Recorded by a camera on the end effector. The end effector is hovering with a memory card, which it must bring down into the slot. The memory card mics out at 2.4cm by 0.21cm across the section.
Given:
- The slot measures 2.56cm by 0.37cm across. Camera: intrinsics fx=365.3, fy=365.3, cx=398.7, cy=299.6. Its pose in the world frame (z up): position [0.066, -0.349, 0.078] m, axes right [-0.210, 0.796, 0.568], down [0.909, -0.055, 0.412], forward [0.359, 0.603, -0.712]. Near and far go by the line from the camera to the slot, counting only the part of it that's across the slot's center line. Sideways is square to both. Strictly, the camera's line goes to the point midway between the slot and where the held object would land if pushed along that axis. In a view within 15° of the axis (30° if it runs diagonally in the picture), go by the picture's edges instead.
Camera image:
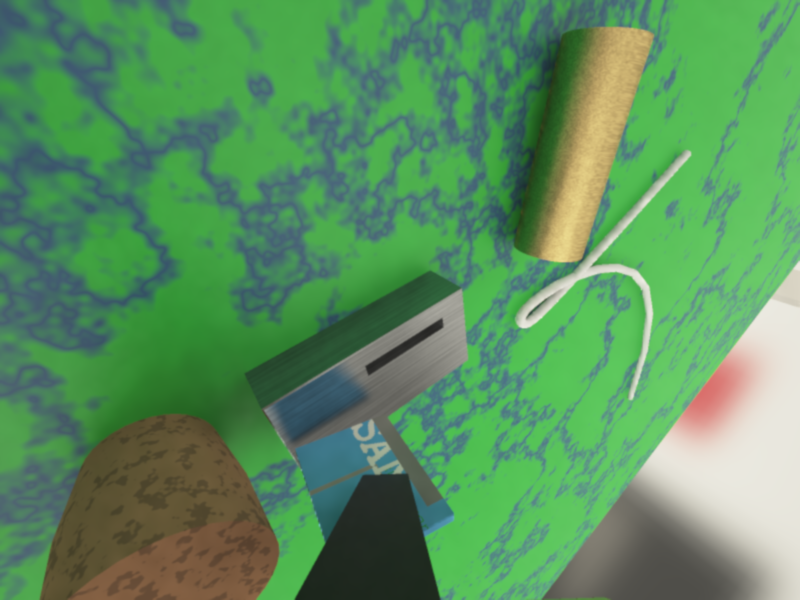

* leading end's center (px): (342,432)
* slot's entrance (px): (406,345)
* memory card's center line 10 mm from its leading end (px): (357,461)
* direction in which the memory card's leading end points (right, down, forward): [-0.46, -0.36, 0.81]
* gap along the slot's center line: 2.9 mm
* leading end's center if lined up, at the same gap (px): (413,351)
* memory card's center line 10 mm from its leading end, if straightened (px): (362,461)
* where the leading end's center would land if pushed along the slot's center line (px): (337,425)
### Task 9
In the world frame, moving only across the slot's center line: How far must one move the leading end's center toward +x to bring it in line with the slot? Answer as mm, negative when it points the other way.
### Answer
-21.5
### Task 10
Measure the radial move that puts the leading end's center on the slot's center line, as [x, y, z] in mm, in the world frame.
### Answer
[-21.5, 17.1, 0.0]
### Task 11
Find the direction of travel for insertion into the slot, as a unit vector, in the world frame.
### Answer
[0.00, 0.00, -1.00]
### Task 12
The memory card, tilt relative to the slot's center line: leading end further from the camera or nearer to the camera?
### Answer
further
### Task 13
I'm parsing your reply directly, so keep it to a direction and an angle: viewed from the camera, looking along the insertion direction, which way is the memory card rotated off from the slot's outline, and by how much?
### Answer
clockwise 13°
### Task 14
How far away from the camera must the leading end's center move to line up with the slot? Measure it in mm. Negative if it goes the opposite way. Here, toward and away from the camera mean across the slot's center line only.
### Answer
-4.4
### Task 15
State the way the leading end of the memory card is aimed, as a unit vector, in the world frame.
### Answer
[0.06, 0.14, -0.99]
